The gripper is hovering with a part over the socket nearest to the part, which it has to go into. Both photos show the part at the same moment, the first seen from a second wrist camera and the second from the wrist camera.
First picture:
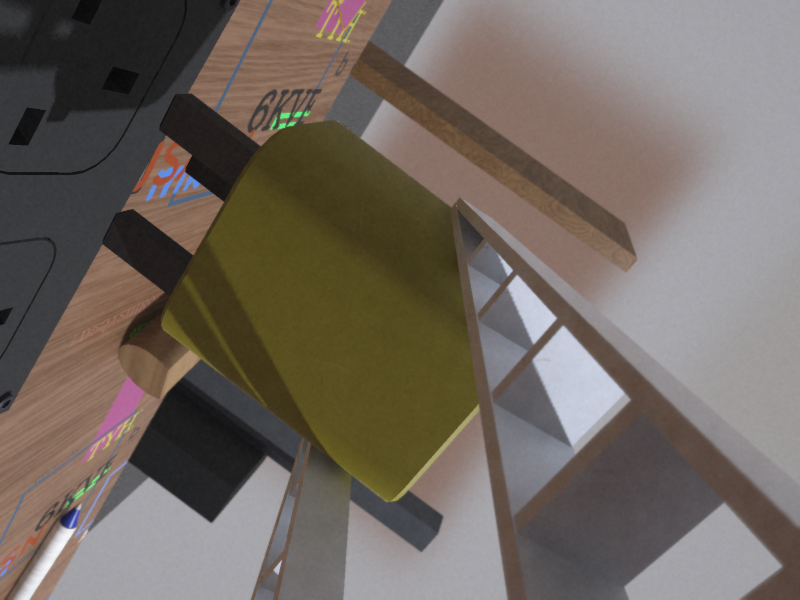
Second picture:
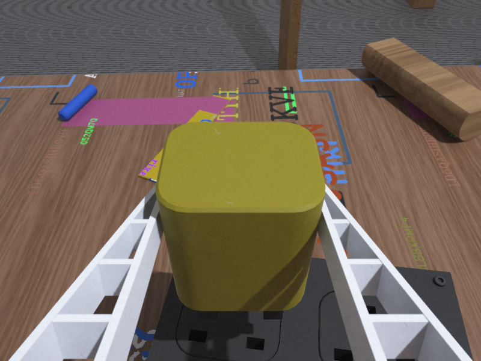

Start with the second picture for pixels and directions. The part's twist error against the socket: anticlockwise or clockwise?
The twist error is anticlockwise.
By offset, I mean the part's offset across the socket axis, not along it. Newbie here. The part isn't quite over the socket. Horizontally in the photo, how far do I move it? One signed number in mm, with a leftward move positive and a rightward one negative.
+4.5 mm
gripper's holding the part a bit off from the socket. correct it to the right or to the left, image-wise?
to the left
